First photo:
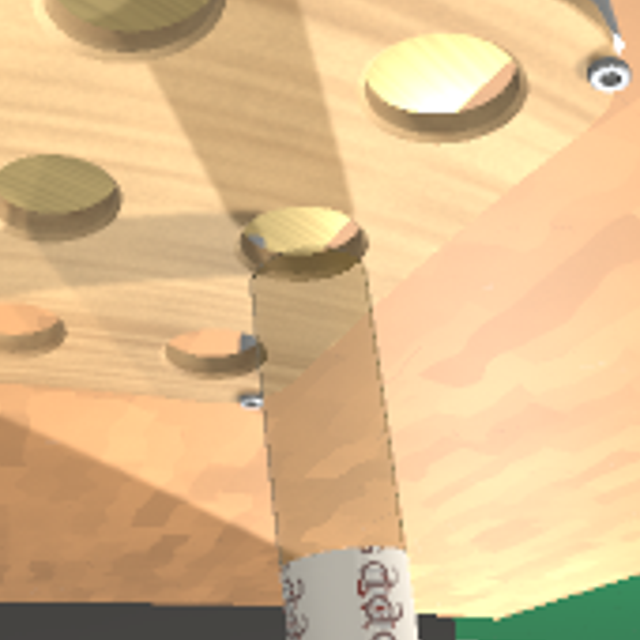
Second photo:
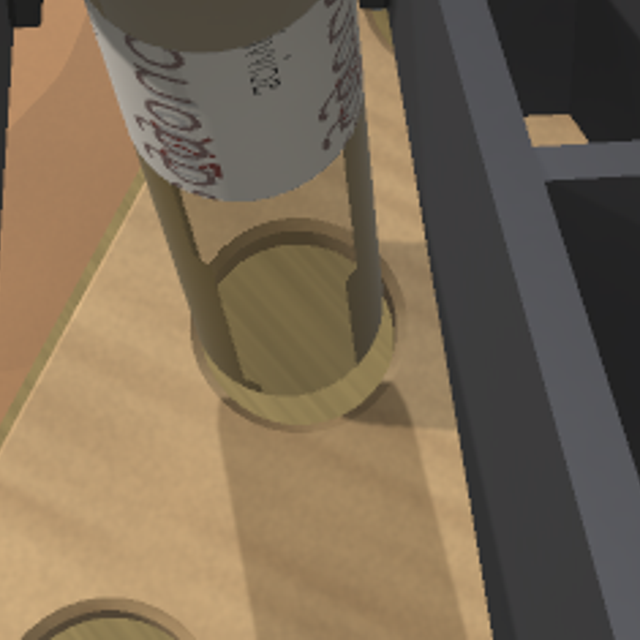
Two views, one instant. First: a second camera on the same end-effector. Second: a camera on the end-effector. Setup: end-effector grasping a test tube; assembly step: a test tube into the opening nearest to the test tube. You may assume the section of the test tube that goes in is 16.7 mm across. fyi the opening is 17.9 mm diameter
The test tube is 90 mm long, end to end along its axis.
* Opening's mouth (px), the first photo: [300, 246]
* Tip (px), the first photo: [307, 273]
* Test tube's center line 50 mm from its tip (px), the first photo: [348, 604]
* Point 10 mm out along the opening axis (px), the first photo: [300, 300]
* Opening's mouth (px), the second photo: [298, 322]
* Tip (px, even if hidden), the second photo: [288, 305]
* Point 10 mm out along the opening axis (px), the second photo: [301, 289]
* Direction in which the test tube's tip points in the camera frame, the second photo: [0.07, 0.53, 0.84]
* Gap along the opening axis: 5.2 mm
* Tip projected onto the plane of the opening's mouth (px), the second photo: [287, 322]
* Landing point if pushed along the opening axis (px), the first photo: [307, 246]

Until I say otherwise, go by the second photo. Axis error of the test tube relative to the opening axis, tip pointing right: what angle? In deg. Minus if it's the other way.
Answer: 5.3

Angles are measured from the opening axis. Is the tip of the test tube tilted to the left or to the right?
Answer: The tip is tilted to the right.

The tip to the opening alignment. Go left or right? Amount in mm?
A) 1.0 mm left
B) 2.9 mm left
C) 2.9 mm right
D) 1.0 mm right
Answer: D

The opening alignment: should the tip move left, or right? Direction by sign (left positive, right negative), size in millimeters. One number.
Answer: -1.0

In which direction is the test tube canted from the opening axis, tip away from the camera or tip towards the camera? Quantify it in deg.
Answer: Towards, 2.4°

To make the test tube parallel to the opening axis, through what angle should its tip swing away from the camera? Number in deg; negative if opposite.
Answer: 2.4

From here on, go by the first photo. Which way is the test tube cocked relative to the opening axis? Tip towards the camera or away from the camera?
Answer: Towards

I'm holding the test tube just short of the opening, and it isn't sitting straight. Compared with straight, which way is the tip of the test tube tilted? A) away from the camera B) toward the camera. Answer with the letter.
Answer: B
